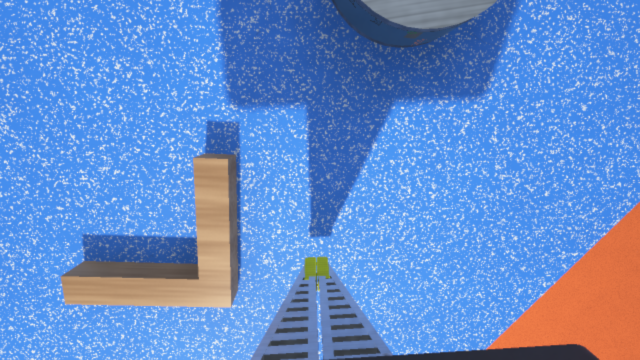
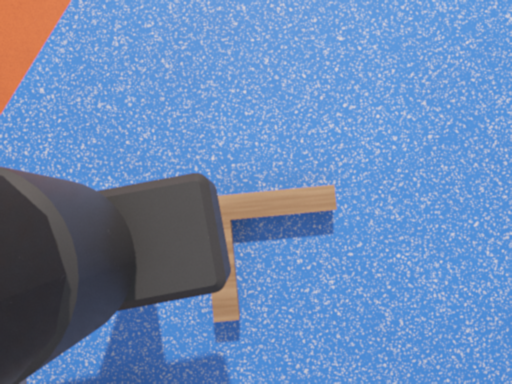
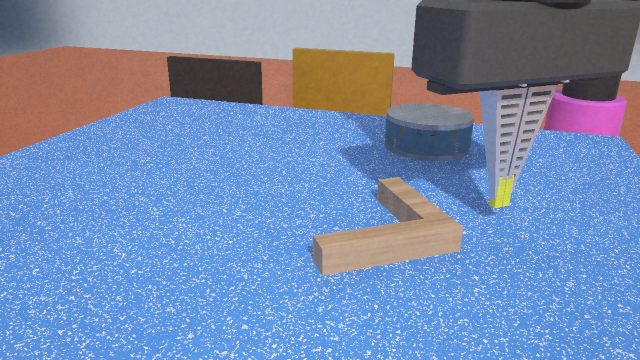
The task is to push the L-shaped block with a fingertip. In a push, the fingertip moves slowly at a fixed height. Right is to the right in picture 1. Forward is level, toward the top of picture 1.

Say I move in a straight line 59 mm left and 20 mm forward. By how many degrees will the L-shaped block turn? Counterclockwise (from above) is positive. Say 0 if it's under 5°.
13

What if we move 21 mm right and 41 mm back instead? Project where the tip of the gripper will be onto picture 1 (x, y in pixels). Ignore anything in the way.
(351, 323)

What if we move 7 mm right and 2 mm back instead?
(328, 264)

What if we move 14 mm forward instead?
(316, 239)
